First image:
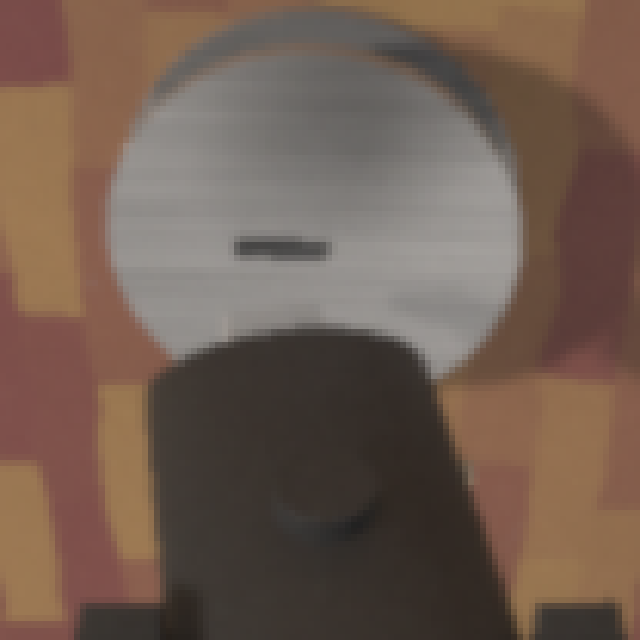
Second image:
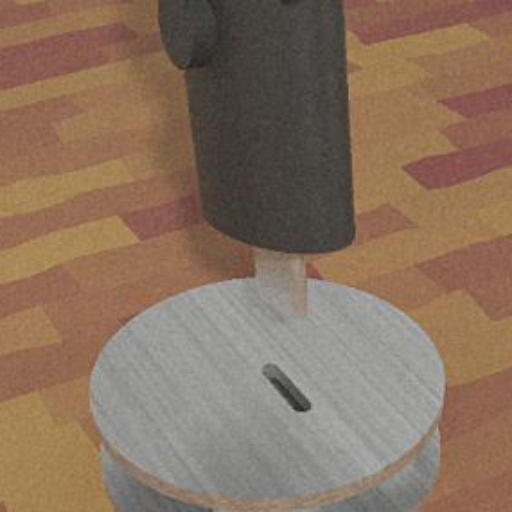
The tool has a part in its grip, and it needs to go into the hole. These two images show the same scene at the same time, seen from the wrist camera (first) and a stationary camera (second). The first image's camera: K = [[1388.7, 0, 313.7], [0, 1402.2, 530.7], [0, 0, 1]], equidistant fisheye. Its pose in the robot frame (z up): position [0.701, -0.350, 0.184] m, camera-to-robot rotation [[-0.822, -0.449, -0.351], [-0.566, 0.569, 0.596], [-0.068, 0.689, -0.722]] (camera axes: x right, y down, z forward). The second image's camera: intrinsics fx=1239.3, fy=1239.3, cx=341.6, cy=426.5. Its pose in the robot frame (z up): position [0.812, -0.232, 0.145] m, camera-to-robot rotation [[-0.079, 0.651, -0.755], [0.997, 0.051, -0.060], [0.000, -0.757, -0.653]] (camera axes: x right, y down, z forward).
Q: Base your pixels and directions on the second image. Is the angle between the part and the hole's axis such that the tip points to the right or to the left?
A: Right
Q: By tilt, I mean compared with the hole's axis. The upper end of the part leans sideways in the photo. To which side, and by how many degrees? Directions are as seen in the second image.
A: Left, 3°
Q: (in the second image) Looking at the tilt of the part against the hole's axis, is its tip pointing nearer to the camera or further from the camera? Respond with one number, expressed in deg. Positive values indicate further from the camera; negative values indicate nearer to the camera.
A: -13
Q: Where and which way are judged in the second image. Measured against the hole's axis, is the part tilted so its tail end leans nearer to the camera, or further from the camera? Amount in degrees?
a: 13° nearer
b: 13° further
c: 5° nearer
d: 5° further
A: b
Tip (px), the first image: [271, 316]
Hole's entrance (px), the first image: [282, 250]
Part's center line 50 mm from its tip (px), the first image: [335, 605]
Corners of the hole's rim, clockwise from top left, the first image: [232, 239], [331, 241], [331, 261], [233, 258]
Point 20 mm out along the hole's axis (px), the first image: [269, 332]
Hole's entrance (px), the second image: [285, 387]
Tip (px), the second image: [283, 306]
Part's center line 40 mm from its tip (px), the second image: [259, 43]
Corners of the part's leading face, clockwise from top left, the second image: [257, 296], [272, 292], [311, 317], [295, 321]
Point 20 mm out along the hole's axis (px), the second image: [281, 286]
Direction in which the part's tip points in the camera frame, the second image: [0.06, 0.88, 0.47]
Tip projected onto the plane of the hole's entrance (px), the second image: [286, 387]
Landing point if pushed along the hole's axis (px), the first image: [282, 250]
